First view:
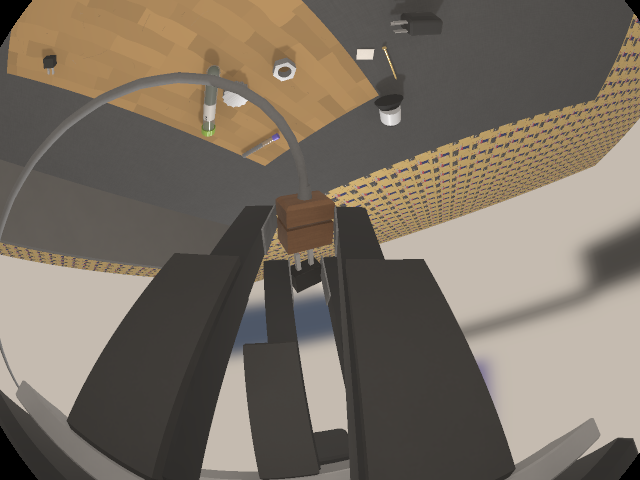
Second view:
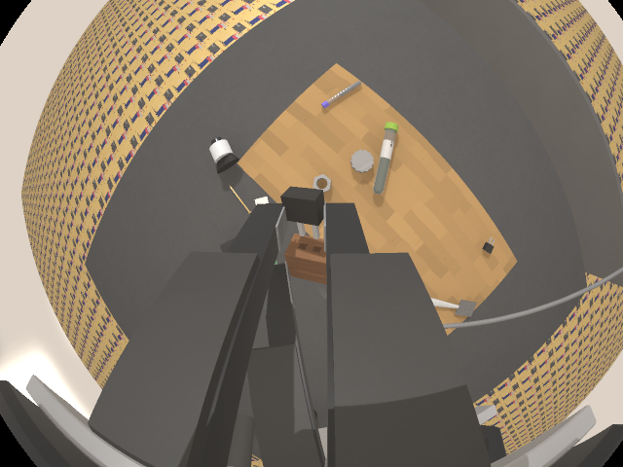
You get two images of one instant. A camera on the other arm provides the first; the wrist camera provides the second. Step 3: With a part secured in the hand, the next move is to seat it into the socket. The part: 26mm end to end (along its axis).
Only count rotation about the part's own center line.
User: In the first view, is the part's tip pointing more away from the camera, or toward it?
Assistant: toward
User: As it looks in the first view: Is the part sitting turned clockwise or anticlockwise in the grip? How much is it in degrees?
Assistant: anticlockwise, 21.9°
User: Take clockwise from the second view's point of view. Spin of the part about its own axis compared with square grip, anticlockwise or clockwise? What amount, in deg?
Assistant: clockwise, 21.9°
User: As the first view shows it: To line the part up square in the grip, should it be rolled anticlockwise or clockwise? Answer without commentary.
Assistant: clockwise
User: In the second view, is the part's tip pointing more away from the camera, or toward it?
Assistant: away
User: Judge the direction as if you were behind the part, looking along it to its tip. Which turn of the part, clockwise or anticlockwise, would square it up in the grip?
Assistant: anticlockwise
